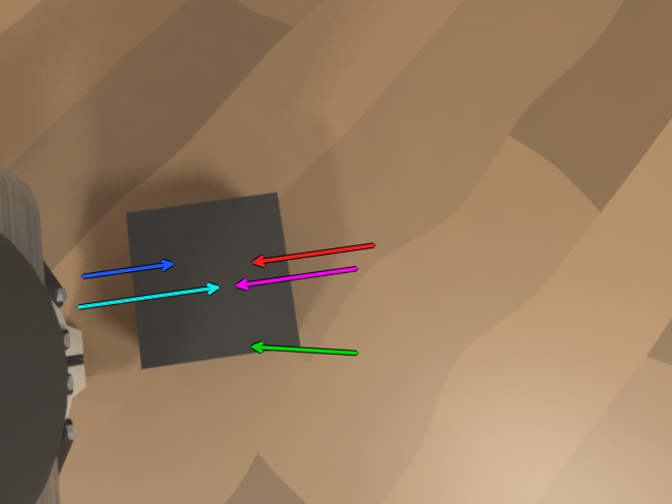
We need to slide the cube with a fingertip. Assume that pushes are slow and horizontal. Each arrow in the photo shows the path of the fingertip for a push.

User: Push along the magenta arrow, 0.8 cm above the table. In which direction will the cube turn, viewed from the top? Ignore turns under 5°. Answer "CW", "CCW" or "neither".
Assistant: neither
